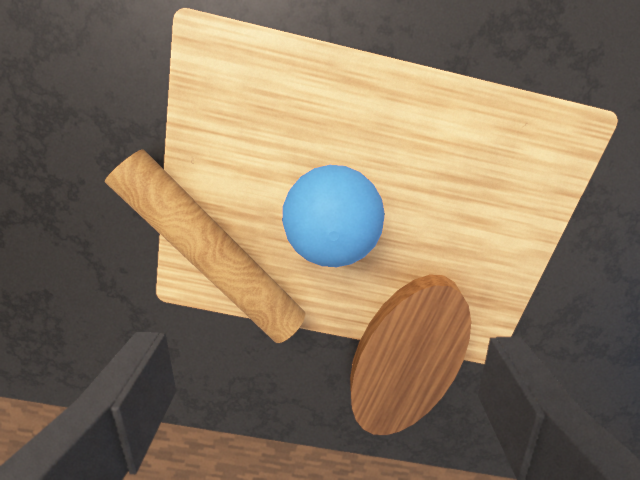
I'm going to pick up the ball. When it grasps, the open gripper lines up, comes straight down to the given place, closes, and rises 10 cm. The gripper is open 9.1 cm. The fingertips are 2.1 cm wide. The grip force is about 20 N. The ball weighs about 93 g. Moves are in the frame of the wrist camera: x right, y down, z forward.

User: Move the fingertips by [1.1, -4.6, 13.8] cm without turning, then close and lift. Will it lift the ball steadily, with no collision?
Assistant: Yes.
